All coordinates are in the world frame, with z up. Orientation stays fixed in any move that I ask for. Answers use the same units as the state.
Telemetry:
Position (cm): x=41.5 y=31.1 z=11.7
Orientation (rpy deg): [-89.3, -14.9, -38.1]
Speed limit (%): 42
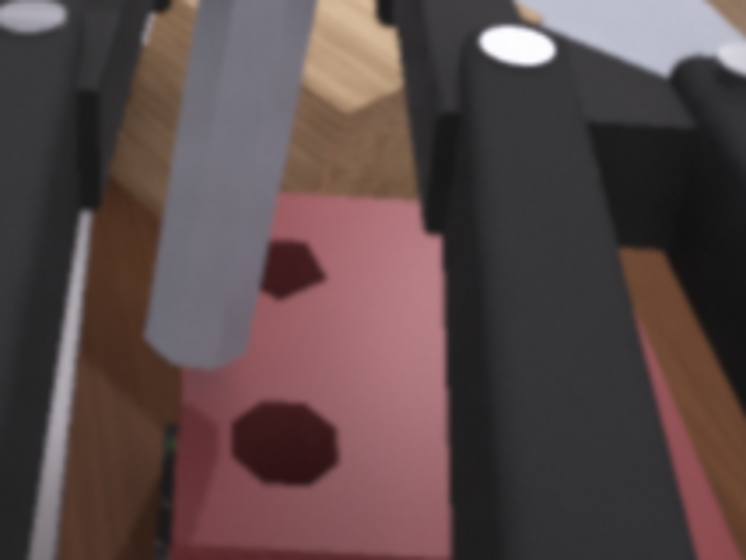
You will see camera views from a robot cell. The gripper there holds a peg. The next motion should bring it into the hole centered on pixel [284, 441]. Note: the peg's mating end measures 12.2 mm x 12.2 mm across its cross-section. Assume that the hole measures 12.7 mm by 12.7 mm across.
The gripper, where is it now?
x=41.5 y=31.1 z=11.7
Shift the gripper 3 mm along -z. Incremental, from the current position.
x=0.0 y=0.0 z=-0.3
